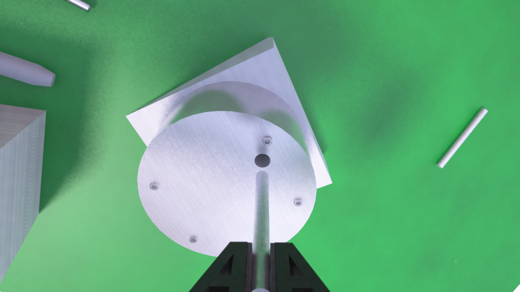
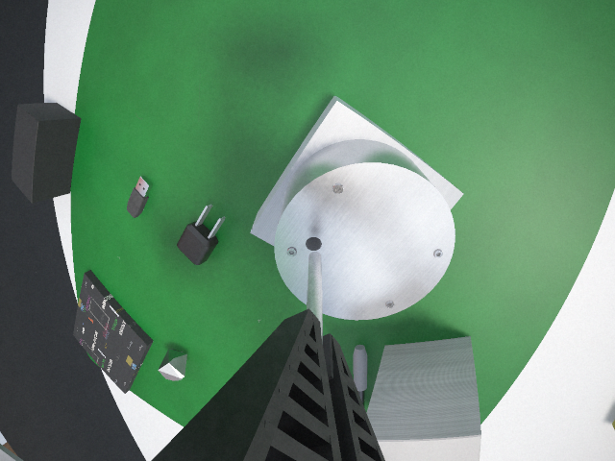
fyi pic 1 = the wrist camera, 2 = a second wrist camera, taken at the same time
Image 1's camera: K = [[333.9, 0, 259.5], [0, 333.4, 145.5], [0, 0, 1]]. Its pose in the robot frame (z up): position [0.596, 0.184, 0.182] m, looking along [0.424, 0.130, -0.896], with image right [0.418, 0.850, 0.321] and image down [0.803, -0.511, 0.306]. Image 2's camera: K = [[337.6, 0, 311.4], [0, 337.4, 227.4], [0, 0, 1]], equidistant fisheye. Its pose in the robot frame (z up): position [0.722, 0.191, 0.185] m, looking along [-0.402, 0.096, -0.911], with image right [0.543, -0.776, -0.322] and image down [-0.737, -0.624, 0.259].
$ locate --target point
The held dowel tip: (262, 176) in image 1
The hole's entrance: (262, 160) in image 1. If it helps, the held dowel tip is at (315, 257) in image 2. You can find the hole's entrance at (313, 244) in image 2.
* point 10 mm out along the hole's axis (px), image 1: (262, 173)
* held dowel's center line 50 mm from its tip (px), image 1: (260, 280)
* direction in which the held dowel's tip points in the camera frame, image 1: [0.01, -0.47, 0.88]
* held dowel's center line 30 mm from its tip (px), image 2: (314, 308)
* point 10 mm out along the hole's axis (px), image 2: (313, 256)
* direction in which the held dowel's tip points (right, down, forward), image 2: [0.01, -0.47, 0.88]
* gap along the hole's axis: 11 mm
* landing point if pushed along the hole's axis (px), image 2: (315, 243)
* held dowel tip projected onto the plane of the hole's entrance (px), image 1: (262, 162)

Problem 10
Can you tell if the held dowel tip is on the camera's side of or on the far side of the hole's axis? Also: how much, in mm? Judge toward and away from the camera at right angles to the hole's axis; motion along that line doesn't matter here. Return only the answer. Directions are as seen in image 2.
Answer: 0 mm
